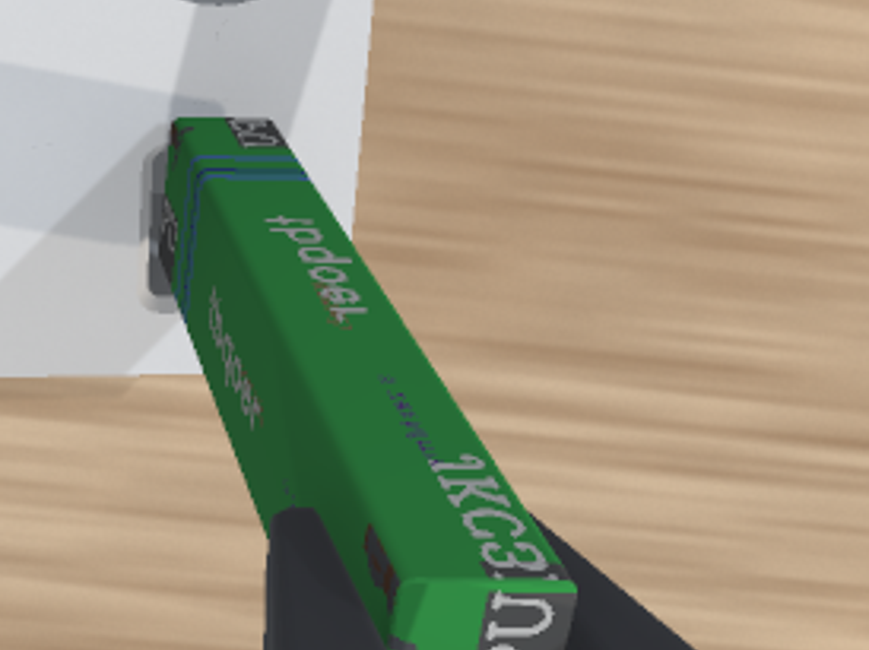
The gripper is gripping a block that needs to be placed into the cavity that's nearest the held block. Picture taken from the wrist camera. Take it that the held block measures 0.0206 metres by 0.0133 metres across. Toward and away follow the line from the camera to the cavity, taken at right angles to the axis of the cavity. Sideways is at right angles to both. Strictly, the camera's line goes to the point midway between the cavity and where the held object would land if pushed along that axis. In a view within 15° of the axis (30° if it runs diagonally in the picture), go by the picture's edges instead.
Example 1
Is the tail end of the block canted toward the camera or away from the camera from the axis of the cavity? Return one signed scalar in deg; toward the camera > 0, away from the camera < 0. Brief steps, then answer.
If it were straight, the block would be seen about 28° from end-on
It's seen about 28° from end-on
Its tail end leans 28 - 28 = 0°
Answer: 0

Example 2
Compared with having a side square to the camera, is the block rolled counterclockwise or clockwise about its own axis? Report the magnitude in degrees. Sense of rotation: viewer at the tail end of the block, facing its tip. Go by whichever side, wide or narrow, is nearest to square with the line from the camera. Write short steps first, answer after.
Across its tip, its midline runs from (164, 189) to (266, 192)
Square to the camera, that would run from (168, 213) to (262, 168)
So it's rolled about 30° clockwise
Answer: Clockwise, 30°

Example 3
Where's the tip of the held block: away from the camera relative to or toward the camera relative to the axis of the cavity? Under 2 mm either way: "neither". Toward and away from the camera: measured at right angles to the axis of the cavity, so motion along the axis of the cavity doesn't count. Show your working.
Tip at (215, 190), cavity at (205, 229)
Gap along the axis ≈ 2.6 mm
Pushed straight in, it lands at (211, 182)
Its miss has a component of 40.6 px toward the camera
Scale that way ≈ 6.85 px/mm
Offset = 40.6 / 6.85 = 5.9 mm
Answer: Toward

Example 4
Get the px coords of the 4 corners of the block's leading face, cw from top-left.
(171, 115), (275, 118), (258, 263), (157, 261)

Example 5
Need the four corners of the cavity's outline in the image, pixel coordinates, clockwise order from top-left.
(155, 155), (265, 153), (254, 300), (148, 302)
